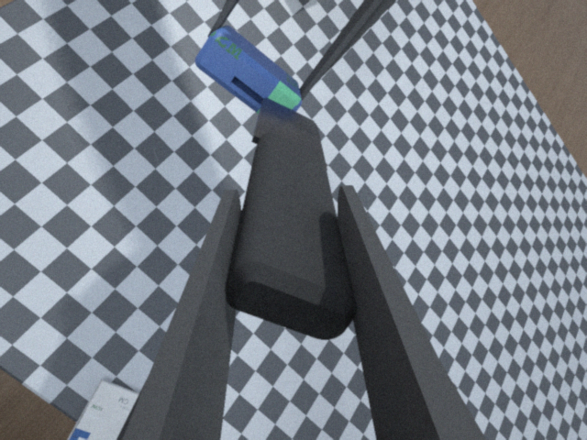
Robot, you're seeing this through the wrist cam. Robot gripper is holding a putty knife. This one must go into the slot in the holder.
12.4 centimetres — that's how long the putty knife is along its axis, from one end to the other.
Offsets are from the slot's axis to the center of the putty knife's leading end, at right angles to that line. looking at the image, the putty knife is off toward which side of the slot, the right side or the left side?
the right side
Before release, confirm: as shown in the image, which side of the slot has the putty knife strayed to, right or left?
Right
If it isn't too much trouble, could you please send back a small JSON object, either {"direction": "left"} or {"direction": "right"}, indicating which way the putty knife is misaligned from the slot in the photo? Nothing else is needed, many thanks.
{"direction": "right"}
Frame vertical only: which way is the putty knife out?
Toward the bottom
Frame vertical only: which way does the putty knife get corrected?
Toward the top
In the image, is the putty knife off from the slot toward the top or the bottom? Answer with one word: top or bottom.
bottom
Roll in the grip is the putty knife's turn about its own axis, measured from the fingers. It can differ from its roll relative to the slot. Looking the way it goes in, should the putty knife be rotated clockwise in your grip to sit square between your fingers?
No
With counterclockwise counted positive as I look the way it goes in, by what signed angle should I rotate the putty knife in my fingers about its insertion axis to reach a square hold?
28°
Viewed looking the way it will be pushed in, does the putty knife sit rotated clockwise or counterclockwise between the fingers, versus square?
clockwise
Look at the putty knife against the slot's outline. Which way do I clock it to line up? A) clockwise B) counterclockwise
A
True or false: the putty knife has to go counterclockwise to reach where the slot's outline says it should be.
False.
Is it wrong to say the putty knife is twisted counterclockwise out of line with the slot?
No
